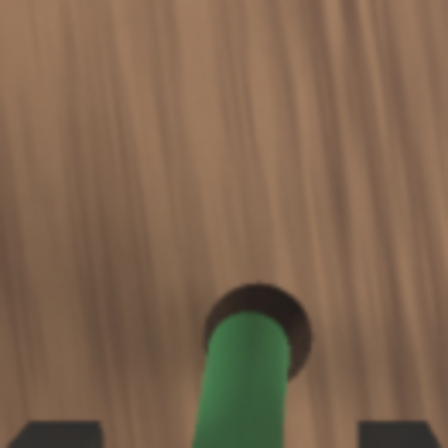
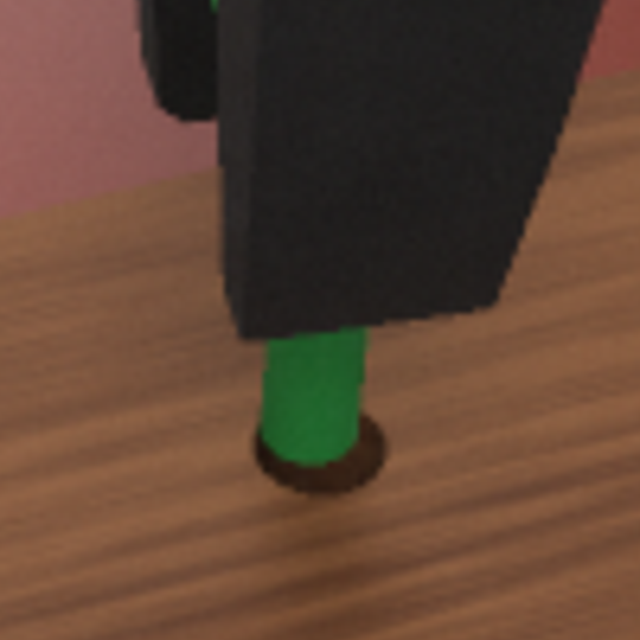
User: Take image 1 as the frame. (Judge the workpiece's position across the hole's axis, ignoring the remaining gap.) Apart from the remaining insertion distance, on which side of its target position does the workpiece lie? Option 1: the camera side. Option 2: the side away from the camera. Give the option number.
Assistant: 2

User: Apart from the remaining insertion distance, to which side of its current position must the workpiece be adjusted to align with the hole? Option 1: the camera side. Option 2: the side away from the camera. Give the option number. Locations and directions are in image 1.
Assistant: 1
